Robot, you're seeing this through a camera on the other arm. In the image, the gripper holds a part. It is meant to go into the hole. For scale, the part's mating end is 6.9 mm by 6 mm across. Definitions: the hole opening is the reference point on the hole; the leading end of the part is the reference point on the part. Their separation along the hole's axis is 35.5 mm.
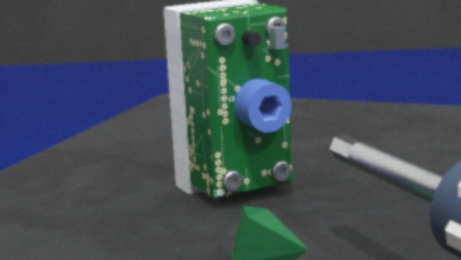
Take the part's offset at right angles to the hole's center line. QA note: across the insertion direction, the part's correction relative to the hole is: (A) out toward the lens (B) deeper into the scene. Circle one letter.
A

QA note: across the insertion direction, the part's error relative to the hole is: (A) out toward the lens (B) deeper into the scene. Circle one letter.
B

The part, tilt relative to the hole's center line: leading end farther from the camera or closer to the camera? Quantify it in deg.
farther, 2°

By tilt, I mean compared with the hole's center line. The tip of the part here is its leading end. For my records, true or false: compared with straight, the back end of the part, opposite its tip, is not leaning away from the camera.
True

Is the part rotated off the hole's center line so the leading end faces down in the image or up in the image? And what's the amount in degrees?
up, 1°
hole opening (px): (270, 108)
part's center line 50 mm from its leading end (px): (454, 197)
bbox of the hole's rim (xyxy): [260, 97, 279, 118]
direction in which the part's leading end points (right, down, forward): [-0.40, -0.22, 0.89]
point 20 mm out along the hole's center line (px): (303, 120)
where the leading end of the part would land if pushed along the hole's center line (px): (276, 120)
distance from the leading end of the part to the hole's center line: 4.8 mm
